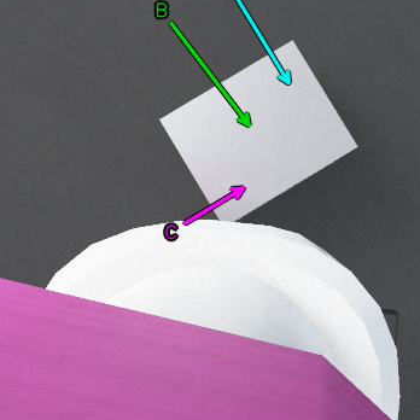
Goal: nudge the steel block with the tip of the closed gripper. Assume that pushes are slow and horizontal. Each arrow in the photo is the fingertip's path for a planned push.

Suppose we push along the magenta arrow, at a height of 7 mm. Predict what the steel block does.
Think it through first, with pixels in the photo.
The push goes from [185, 223] to [242, 188].
In the photo, it goes mostly right.
The center of mass is at [259, 139].
The push's line passes below the center of mass.
Pushing right, below the center of mass, turns it counterclockwise.
Answer: It slides, and turns counterclockwise by about 20° (seen from above).
